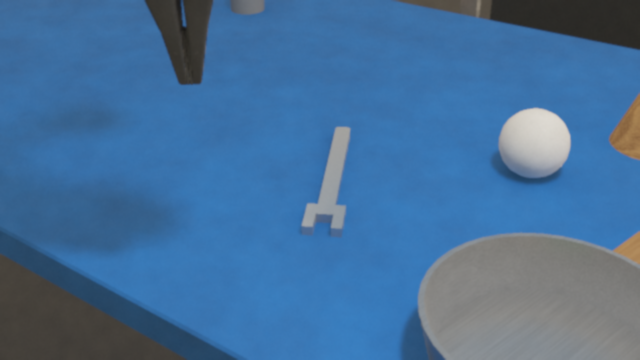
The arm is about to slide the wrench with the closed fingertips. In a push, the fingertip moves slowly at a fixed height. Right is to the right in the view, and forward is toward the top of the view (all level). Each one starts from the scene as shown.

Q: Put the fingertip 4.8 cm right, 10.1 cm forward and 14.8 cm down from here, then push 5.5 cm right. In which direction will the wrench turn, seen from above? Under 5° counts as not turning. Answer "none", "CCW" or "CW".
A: CCW

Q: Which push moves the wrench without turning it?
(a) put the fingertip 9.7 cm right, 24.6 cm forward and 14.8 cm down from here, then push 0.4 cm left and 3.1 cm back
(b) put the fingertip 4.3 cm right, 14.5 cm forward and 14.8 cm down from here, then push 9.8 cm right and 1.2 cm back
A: (a)

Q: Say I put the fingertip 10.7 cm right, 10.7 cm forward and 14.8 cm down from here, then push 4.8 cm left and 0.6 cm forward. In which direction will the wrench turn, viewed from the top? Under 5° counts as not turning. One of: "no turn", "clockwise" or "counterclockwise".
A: clockwise

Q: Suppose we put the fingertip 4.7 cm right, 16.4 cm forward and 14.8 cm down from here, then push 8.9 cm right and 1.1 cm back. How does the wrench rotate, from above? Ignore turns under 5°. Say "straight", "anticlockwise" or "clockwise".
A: clockwise

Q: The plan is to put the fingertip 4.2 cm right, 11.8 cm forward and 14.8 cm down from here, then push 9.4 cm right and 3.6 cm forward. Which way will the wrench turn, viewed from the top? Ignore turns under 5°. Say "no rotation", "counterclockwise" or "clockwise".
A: counterclockwise
